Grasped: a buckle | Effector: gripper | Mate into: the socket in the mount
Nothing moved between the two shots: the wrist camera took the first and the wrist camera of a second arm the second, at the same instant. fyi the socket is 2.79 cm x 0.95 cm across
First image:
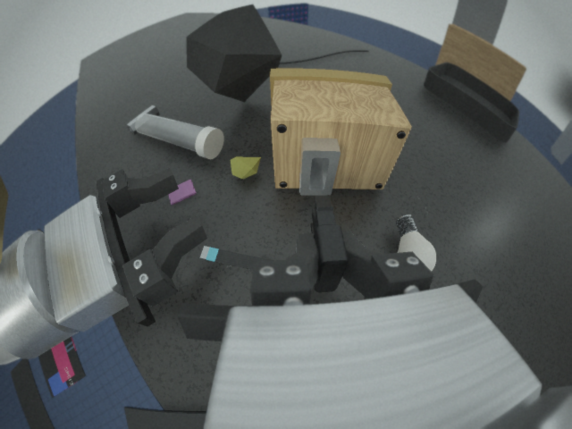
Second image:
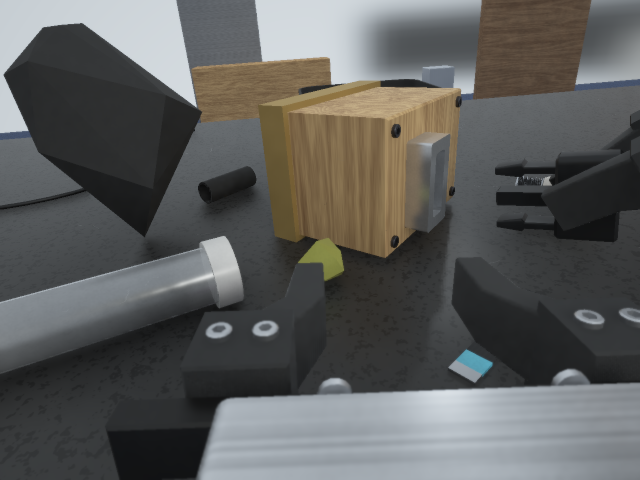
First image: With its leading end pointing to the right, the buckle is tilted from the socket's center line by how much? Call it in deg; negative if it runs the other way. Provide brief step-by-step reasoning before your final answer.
Leading end at [319, 211]
30 mm back along its center line: [327, 263]
If it were straight, that would be at [323, 267]
The difference has a component of 4.2 px to the right
At about 2.24 px/mm, that's 4.2 / 2.24 = 1.9 mm
Its rear end leans asin(1.9 / 30) = 4° that way, so its leading end points to the left
Final answer: -4
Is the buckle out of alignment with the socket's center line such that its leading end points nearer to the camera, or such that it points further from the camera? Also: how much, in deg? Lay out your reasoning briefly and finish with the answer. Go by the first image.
If it were straight, the buckle would be seen about 58° from end-on
It's seen about 50° from end-on
Its rear end leans 58 - 50 = 8° nearer to the camera, so its leading end points further from the camera
Final answer: Further, 8 deg
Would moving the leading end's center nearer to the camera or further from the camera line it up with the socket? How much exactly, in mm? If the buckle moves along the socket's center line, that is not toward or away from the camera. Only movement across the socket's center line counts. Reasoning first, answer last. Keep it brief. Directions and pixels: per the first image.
The first image: leading end at [319, 211], socket at [318, 175]
The second image: leading end at [498, 195], socket at [438, 183]
Let g be the gap along the axis, d the offset away from the first image's camera, and s the offset to the right in the first image
s ≈ -1.2 mm
In the first image it looks 18.4 mm out along the axis: 0.75 g + 0.66 d = 18.4
In the second image it looks 0.9 mm across the axis (down is positive): 0.87 d - 0.5 s = 0.9
Solving: g = 24.2 mm, d = 0.3 mm
Final answer: Nearer, 0.3 mm
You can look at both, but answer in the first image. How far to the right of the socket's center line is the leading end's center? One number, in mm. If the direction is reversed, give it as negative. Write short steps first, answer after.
Leading end at [319, 211], socket at [318, 175]
Gap along the axis ≈ 24.1 mm
Pushed straight in, it lands at [316, 176]
Its miss has a component of 2.1 px to the left
Scale that way ≈ 1.75 px/mm
Offset = 2.1 / 1.75 = 1.2 mm
Final answer: -1.2
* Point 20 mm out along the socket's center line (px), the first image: [321, 204]
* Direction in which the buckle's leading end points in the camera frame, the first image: [-0.03, -0.76, 0.65]
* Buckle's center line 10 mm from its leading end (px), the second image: [527, 195]
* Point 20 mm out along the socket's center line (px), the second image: [488, 191]
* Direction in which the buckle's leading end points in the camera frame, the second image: [-0.81, -0.06, 0.58]
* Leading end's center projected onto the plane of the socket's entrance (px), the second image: [437, 185]
